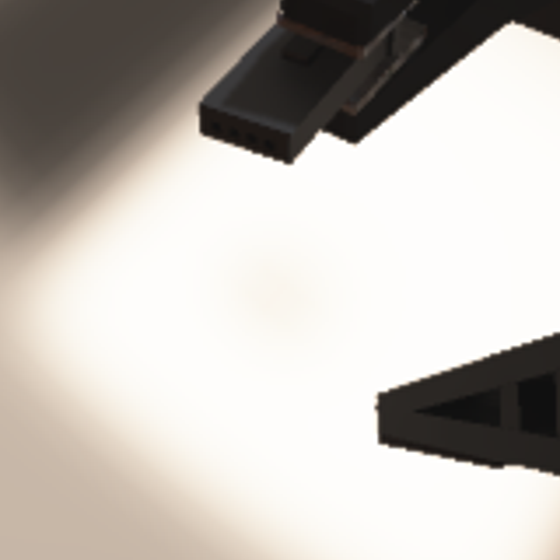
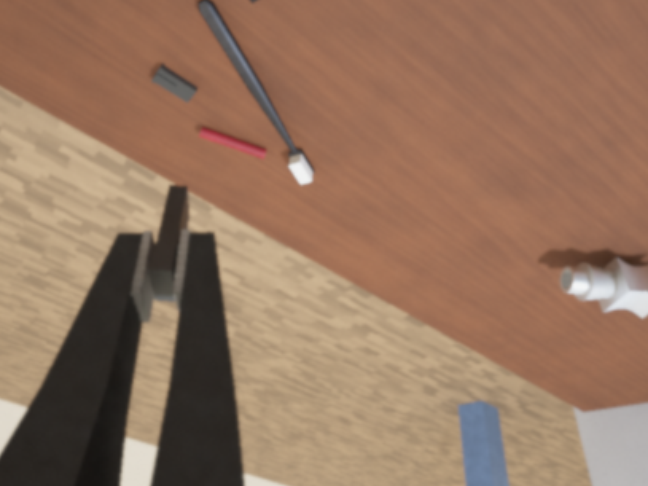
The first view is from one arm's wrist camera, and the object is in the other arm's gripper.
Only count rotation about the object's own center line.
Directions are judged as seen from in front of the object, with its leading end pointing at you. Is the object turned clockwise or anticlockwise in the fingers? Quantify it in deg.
Anticlockwise, 5 degrees

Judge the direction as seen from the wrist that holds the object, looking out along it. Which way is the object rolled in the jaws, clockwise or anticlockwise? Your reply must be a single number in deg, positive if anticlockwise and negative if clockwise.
-5

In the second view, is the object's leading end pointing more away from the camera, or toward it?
Away

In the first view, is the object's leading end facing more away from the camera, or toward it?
Toward

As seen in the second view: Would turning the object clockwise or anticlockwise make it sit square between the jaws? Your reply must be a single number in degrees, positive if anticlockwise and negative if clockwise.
5

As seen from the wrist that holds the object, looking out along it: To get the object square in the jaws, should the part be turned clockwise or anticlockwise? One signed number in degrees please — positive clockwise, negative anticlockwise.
-5
